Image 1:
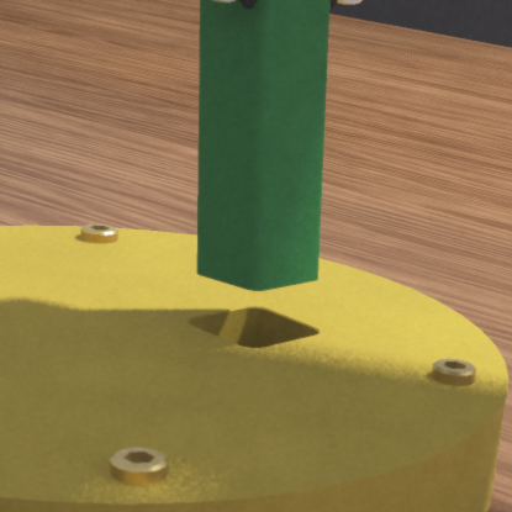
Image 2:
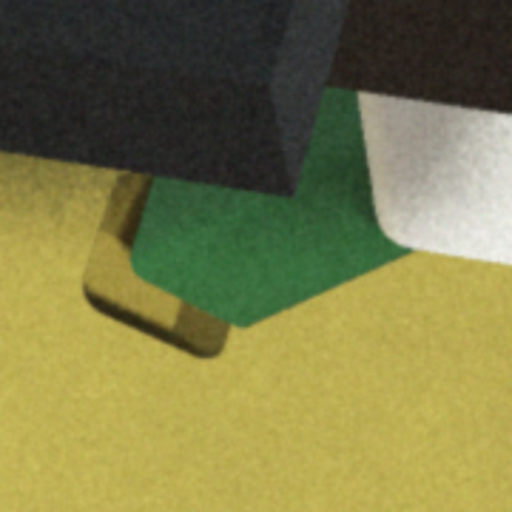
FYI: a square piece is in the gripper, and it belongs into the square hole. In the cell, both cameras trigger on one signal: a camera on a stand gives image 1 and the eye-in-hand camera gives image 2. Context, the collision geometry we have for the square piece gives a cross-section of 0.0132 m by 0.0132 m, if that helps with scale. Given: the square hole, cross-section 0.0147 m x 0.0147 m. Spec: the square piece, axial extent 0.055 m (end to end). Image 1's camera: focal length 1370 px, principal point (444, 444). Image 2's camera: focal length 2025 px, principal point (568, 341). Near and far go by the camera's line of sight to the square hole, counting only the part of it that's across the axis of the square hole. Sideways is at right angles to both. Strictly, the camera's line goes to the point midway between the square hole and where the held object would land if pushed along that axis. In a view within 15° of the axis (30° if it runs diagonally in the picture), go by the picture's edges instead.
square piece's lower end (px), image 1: (257, 276)
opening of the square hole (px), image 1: (253, 326)
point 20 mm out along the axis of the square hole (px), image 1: (263, 189)
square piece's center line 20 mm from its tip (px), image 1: (261, 134)
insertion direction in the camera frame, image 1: [-0.12, 0.92, 0.38]
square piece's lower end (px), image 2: (208, 239)
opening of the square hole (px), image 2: (171, 264)
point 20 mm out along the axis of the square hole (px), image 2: (278, 196)
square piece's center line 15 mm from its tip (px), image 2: (301, 191)
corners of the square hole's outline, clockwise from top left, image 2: (122, 162), (258, 230), (220, 366), (77, 301)
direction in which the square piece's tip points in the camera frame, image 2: [-0.65, 0.24, 0.72]
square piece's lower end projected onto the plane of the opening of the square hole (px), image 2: (170, 264)
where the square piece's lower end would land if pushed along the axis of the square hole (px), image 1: (254, 326)

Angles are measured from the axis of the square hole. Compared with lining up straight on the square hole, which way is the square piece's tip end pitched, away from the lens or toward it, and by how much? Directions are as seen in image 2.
Toward the lens, 2°

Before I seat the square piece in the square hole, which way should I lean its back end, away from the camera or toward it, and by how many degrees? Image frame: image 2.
Toward the camera, by 2 degrees.

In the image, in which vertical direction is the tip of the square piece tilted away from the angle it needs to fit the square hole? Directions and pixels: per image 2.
Up

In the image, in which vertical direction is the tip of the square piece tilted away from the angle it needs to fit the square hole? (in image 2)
Up

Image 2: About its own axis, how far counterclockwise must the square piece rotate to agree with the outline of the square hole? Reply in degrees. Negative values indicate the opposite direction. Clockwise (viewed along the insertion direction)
0
